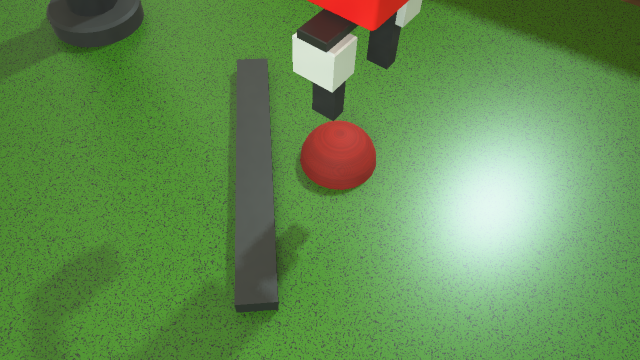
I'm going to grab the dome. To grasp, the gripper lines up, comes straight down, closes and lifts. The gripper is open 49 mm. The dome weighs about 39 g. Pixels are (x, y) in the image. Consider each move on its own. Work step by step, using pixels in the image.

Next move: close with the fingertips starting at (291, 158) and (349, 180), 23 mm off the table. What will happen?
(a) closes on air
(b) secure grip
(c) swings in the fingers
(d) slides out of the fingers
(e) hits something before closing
Way in: clear.
Between the pads: nothing. They close 3 mm to the side of it.
Answer: a

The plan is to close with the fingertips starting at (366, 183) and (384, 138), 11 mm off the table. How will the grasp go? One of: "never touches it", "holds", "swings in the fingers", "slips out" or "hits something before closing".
Way in: clear.
The fingers overlap it by 11 mm from their tips.
They meet a corner or a slope.
That's too steep for friction to hold.
Answer: slips out
